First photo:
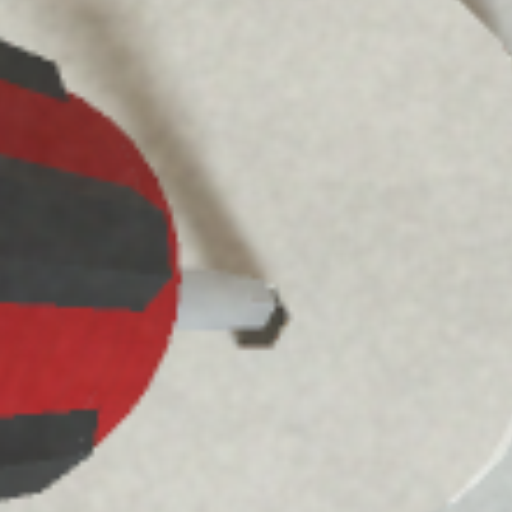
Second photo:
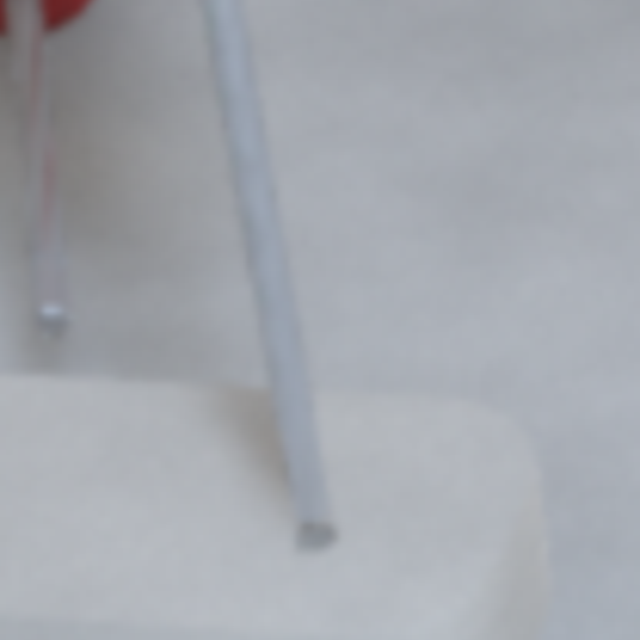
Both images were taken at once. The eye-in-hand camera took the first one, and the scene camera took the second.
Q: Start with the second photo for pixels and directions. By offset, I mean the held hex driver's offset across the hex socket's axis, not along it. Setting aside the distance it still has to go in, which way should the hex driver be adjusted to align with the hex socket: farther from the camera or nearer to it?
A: Nearer

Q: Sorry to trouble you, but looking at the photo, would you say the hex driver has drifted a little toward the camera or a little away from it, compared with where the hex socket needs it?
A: away

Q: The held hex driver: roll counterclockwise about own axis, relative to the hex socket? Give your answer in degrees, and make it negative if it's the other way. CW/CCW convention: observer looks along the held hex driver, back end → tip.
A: 1

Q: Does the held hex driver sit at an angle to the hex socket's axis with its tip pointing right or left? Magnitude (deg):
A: 1° right

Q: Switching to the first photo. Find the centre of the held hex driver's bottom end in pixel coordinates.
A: [250, 303]

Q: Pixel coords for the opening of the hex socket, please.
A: [255, 316]

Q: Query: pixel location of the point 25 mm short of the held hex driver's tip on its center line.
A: [174, 297]

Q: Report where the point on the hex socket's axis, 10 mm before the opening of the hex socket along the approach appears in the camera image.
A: [231, 313]

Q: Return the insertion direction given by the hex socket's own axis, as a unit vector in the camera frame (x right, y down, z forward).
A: [-0.03, 0.13, 0.99]

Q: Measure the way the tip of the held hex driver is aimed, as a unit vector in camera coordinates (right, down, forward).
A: [-0.01, 0.12, 0.99]

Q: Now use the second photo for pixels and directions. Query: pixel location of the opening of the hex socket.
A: [313, 537]

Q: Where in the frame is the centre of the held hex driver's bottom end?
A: [312, 514]

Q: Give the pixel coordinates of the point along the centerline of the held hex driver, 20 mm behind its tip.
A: [278, 320]

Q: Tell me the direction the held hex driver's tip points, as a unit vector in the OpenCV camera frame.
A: [0.08, 0.83, 0.55]

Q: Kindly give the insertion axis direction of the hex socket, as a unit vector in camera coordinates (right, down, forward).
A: [0.06, 0.83, 0.55]

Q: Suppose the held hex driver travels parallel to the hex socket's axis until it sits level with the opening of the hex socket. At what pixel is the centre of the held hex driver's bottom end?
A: [315, 532]

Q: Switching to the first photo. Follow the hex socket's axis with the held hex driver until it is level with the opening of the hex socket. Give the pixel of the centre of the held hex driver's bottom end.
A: [254, 304]

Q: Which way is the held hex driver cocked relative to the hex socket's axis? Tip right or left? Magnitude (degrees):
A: 1° right

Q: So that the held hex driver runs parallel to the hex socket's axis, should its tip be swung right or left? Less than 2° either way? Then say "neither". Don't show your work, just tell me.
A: neither
